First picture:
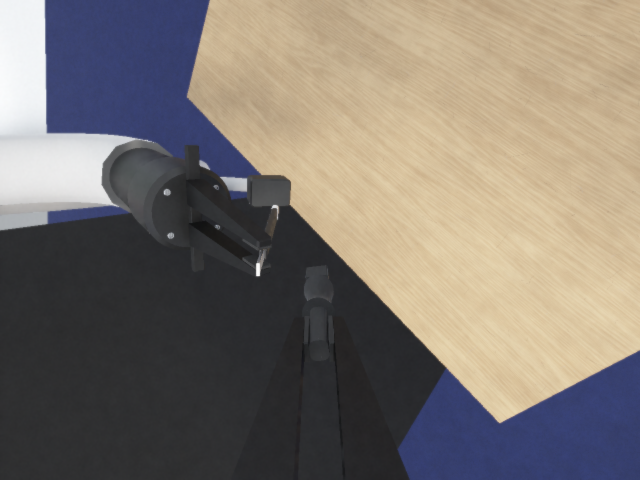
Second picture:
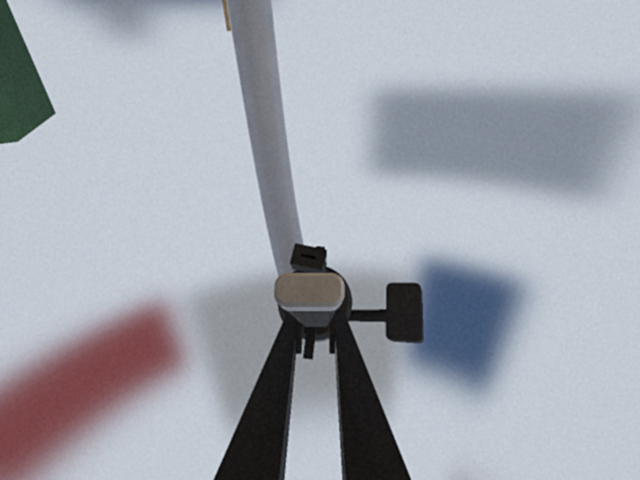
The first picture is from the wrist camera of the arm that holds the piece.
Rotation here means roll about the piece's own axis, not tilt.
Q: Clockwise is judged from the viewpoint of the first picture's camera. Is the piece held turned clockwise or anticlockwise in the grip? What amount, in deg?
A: 6 degrees anticlockwise
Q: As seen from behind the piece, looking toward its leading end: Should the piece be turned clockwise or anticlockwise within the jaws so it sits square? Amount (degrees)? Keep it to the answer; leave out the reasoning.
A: 6 degrees clockwise
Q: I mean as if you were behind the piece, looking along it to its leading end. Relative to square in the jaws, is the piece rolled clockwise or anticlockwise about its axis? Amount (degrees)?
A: 6 degrees anticlockwise
